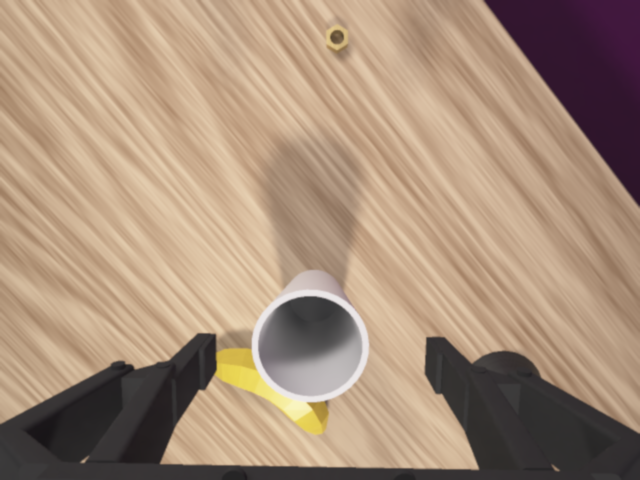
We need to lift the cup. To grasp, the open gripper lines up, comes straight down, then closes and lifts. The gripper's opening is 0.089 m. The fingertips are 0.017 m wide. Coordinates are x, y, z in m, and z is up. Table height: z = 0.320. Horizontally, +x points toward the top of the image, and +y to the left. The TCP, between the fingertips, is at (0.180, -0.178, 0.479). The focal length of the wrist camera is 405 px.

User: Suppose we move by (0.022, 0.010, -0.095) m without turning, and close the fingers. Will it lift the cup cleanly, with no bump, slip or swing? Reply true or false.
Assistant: false

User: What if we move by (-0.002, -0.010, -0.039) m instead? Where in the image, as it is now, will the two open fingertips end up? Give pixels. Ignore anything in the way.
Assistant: (255, 325) and (425, 328)

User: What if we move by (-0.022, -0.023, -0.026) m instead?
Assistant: (278, 373) and (457, 376)

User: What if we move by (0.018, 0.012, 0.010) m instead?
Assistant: (178, 319) and (402, 323)

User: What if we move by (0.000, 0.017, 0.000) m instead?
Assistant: (177, 351) and (385, 355)
